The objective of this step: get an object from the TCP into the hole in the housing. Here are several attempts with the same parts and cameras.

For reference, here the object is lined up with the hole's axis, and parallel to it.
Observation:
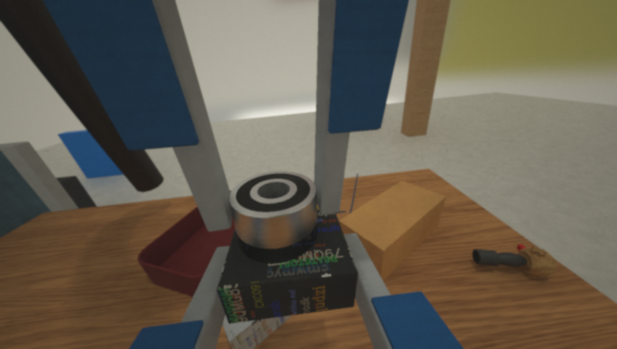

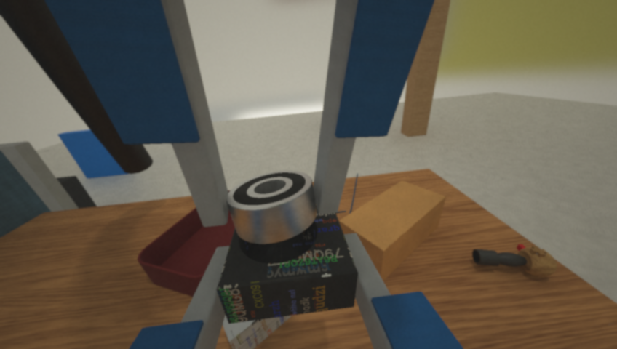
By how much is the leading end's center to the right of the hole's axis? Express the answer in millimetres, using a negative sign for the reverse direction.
0.1

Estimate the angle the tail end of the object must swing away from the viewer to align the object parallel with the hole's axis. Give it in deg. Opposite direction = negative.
-6

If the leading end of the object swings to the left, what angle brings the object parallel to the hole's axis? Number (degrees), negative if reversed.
6

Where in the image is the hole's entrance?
(278, 231)

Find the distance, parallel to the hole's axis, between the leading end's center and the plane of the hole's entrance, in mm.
10.4 mm

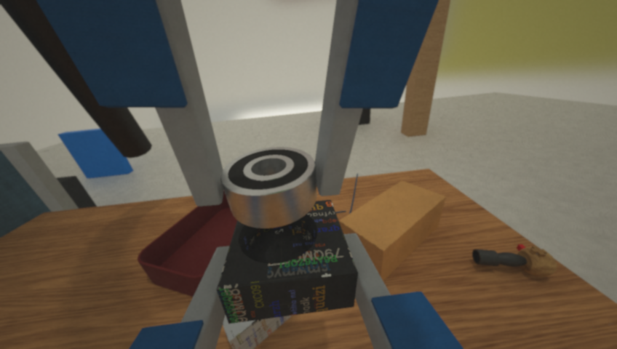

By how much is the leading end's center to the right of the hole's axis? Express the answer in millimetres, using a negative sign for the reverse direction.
0.0

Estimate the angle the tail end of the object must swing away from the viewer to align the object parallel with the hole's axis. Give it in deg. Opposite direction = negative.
5

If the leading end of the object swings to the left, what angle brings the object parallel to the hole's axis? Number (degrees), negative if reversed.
3

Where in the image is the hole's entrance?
(278, 231)

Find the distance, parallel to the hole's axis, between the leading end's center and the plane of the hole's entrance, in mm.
22.7 mm

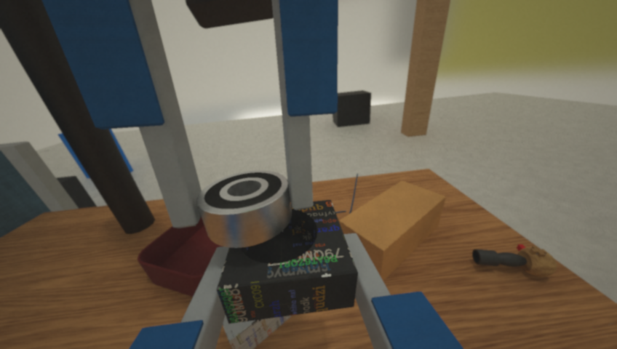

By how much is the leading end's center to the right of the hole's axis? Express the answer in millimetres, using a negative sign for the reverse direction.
-13.0

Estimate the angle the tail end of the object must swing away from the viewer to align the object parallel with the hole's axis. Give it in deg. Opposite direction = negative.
-3

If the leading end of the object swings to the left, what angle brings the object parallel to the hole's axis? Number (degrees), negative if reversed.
2

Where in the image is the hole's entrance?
(278, 231)

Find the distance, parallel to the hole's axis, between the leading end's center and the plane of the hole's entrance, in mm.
11.4 mm

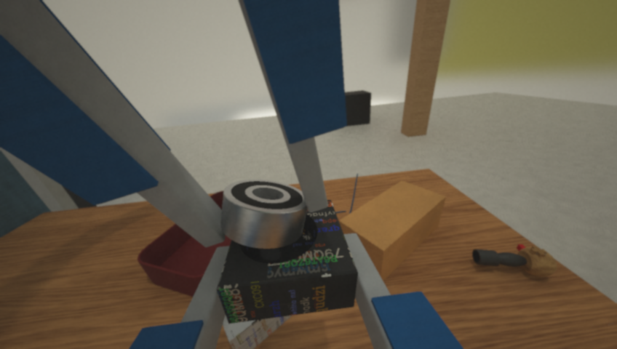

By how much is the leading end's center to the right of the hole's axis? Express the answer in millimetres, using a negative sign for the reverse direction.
-7.4

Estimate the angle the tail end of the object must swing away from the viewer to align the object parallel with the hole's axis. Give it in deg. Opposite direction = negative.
-8

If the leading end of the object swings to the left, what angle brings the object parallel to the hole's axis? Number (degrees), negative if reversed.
-15

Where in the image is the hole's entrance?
(278, 231)

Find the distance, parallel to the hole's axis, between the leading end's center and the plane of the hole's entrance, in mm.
6.5 mm

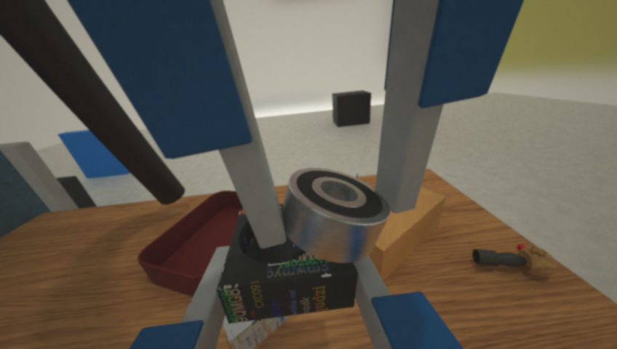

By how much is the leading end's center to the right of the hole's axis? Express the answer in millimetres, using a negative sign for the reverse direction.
24.1

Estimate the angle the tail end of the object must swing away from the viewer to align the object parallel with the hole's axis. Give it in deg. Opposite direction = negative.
-1

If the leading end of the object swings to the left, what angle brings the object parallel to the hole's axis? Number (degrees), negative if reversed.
-15

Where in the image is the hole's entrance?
(278, 231)

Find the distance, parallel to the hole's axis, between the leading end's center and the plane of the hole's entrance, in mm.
17.5 mm
